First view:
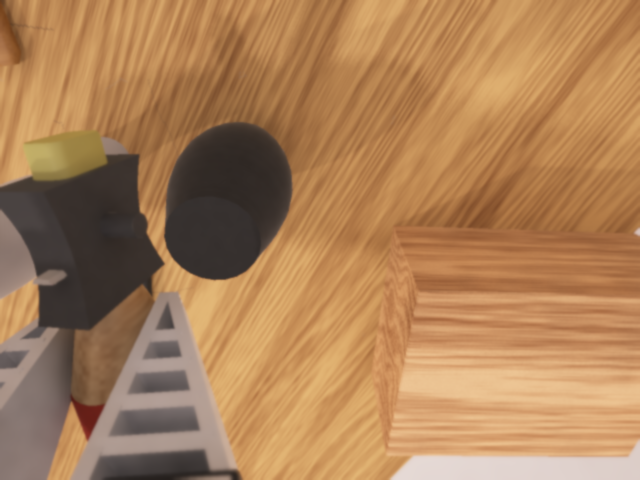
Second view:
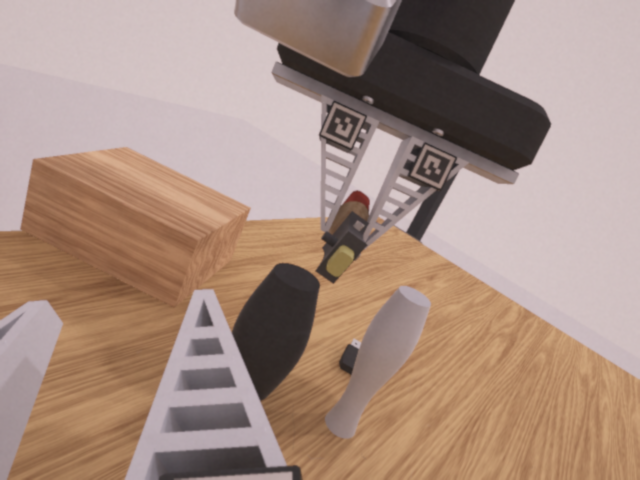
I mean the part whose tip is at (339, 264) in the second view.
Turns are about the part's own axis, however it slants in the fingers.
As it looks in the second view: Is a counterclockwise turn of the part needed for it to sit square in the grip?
yes

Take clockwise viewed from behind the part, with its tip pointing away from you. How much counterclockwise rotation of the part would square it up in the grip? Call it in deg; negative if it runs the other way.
-13

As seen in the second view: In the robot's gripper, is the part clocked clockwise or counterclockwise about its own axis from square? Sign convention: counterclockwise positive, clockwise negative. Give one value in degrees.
-13

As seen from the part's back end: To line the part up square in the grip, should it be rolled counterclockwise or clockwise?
clockwise
